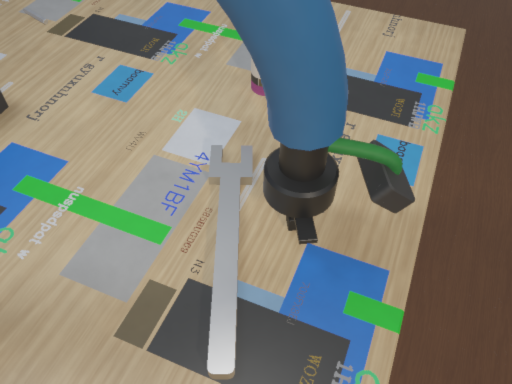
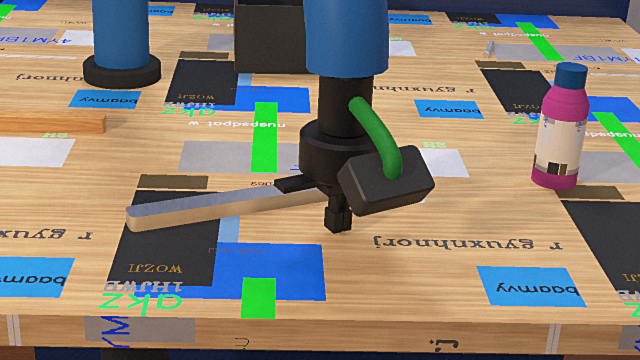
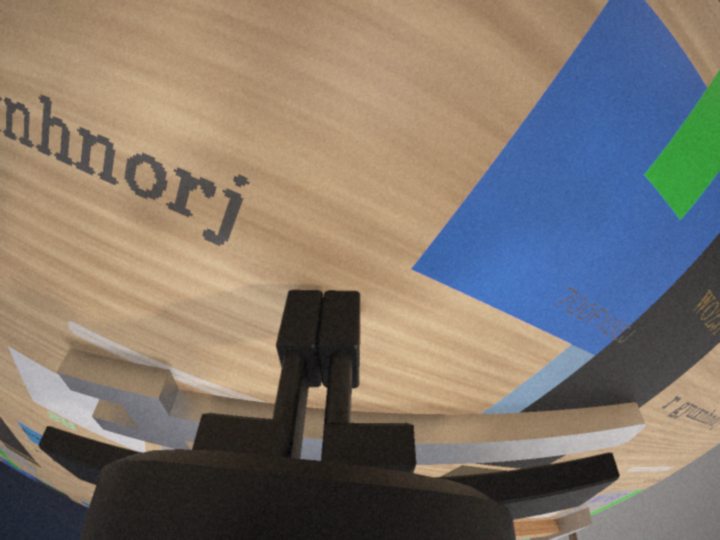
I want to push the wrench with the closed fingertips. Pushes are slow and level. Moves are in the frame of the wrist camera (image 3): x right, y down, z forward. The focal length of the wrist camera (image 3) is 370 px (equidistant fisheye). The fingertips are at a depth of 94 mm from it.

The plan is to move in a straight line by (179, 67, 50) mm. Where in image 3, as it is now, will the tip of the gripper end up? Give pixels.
(668, 411)

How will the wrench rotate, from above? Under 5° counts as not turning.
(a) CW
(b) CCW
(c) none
c
